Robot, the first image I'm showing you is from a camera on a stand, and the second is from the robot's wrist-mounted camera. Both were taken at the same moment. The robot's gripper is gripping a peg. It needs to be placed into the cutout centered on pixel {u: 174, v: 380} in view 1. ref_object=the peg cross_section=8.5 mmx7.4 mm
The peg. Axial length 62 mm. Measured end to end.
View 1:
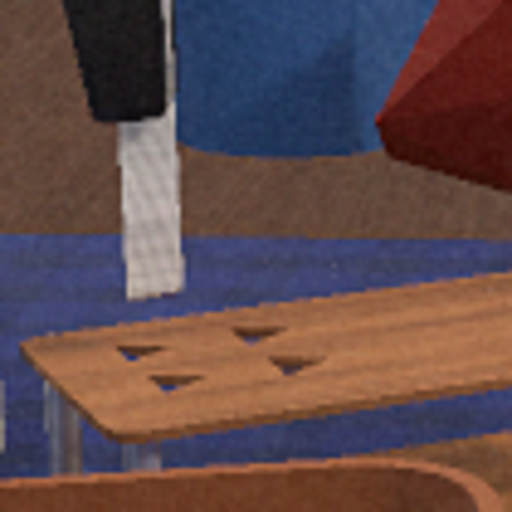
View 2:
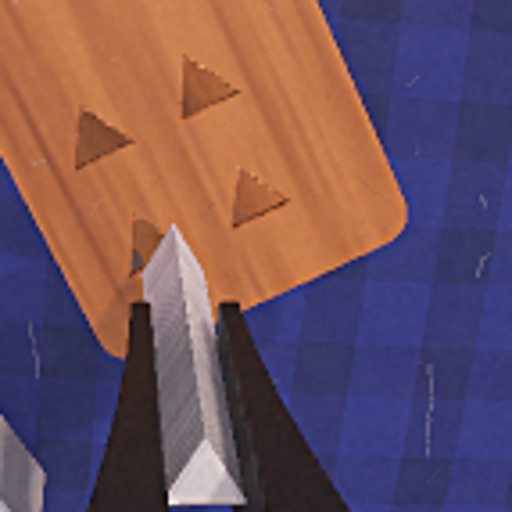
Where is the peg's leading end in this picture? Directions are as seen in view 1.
(149, 294)
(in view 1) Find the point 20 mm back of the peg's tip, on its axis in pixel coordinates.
(142, 158)
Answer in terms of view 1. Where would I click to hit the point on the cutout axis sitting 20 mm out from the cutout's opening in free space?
(167, 242)
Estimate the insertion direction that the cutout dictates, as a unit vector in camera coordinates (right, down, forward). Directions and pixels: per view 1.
[0.02, 0.96, 0.28]
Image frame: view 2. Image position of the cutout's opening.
(253, 199)
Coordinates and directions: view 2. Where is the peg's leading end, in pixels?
(172, 254)
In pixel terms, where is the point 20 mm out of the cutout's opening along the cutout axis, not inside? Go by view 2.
(270, 248)
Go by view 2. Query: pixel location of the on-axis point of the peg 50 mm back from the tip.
(196, 425)
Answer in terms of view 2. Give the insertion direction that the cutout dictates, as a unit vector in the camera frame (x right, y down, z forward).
[0.02, -0.21, 0.98]
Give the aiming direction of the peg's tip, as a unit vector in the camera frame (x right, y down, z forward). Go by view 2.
[0.02, -0.21, 0.98]
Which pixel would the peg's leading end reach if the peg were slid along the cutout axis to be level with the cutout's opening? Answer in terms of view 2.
(169, 232)
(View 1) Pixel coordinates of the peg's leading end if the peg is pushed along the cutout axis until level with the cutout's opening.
(152, 355)
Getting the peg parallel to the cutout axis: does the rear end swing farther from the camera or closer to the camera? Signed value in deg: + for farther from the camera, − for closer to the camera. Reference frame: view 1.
0
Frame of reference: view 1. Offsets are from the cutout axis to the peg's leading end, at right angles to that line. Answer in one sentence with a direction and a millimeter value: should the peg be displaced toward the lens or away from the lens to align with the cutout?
It should be displaced 12.7 mm toward the lens.
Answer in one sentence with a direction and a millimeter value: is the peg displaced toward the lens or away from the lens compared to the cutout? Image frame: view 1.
It is displaced 12.7 mm away from the lens.
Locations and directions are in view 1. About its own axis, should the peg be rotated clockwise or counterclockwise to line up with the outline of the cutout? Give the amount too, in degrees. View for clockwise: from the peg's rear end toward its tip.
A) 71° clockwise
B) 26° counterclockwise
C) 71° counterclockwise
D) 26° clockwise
B
